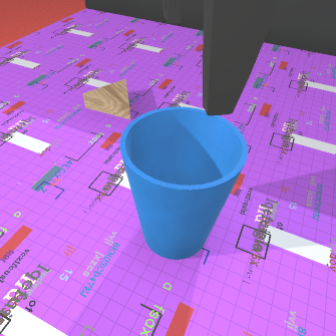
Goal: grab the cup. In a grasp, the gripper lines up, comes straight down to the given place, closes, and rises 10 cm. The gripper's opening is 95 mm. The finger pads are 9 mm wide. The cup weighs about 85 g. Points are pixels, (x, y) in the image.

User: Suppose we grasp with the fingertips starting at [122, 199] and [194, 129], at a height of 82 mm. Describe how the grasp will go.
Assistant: It's held firmly, and lifts cleanly.
